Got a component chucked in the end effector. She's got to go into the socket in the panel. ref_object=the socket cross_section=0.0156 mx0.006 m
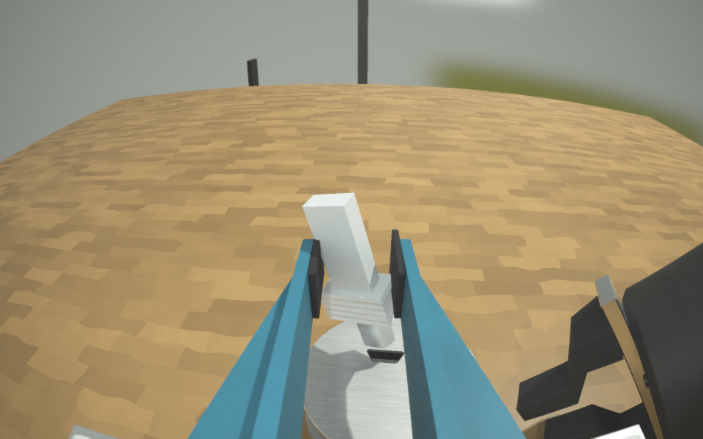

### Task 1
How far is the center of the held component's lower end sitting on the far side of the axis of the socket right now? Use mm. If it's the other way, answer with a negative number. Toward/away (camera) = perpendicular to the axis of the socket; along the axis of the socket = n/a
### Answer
0
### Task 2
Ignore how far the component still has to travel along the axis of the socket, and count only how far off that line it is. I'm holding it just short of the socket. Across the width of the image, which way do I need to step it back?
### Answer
To the right.
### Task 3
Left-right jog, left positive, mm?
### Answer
-4 mm
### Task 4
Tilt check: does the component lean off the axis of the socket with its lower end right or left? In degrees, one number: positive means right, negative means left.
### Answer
15
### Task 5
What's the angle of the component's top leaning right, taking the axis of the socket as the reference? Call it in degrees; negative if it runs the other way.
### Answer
-15
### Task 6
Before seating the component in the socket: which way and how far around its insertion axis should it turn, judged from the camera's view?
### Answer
counterclockwise 18°
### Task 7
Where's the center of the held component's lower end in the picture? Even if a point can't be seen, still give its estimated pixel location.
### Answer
(377,342)
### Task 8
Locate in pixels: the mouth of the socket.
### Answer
(385,356)
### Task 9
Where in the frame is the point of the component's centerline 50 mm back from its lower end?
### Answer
(344,249)
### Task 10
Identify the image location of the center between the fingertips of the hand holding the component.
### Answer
(356,251)
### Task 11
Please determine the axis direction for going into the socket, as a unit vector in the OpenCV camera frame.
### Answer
[0.00, 0.86, 0.51]
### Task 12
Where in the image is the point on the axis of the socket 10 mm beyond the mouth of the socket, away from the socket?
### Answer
(386,342)
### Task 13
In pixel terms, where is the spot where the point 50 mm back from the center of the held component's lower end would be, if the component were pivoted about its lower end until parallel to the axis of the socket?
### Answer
(382,247)
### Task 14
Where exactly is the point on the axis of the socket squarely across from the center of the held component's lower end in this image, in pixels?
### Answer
(386,343)
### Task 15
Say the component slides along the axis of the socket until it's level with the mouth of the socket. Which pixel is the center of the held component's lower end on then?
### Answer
(376,355)
